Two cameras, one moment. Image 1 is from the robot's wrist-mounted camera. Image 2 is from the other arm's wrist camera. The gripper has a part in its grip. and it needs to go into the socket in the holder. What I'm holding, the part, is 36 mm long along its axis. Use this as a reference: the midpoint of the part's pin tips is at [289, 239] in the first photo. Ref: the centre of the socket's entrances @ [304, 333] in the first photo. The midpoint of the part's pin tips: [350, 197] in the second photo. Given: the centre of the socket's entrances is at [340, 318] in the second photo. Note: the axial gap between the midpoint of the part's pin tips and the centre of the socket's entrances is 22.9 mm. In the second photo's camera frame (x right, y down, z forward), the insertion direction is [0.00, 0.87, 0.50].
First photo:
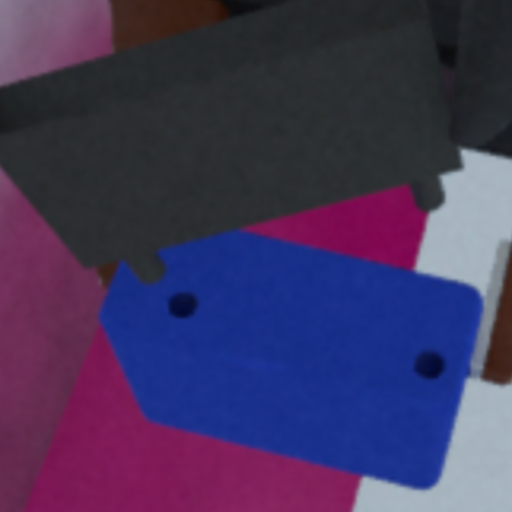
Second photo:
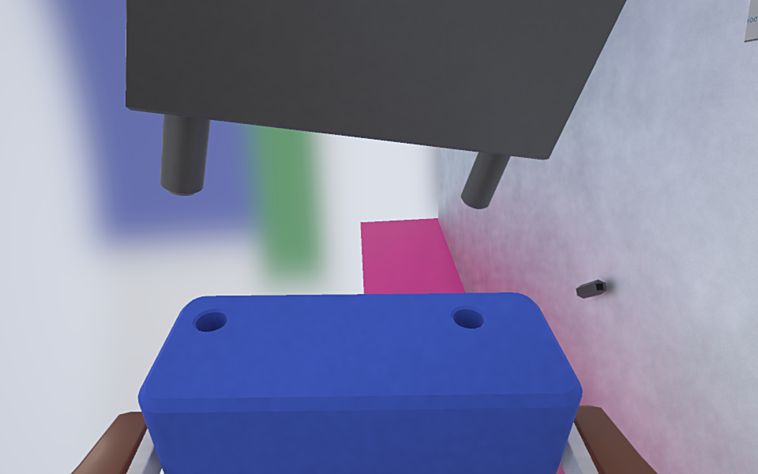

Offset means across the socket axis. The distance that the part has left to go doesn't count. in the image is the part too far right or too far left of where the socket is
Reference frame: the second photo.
too far right
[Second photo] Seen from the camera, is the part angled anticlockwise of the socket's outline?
Yes
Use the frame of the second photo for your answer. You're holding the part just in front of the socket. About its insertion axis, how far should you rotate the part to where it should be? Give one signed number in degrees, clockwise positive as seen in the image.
+23°
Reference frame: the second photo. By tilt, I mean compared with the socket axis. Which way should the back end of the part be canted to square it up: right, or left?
It should be canted left.
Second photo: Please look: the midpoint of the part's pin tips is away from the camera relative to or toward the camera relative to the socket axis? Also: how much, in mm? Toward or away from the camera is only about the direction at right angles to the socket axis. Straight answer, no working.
toward, 2.9 mm
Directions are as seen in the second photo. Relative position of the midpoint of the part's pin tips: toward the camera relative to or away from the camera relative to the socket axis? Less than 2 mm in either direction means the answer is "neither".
toward
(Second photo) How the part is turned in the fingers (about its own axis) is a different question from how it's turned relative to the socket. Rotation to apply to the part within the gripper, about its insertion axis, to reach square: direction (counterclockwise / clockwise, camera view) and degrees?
clockwise, 8°
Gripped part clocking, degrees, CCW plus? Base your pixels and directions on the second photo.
+8°
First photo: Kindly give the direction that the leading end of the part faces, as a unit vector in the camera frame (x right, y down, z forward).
[0.23, 0.49, 0.84]
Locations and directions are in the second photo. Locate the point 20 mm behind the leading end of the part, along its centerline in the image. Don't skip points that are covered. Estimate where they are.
[394, 39]
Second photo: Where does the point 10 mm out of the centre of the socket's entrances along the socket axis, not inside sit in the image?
[338, 266]
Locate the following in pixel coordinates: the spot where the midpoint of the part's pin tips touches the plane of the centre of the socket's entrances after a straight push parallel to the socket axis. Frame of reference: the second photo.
[353, 330]
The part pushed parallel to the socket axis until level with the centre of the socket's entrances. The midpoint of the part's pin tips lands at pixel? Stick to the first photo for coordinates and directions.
[296, 315]
